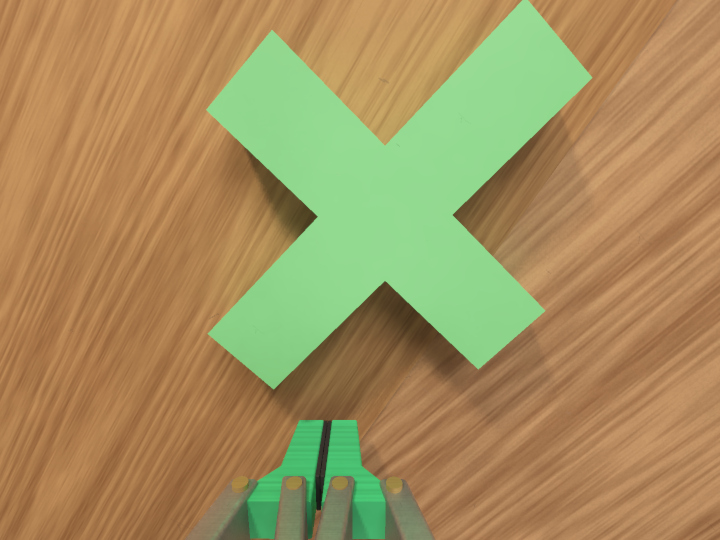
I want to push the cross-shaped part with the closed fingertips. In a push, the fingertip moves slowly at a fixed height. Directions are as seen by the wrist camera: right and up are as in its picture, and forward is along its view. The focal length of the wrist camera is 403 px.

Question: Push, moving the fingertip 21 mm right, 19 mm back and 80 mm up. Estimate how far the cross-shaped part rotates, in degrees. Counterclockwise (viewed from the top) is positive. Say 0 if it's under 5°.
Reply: 0

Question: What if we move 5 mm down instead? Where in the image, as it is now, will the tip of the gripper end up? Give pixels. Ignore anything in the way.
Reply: [328, 449]
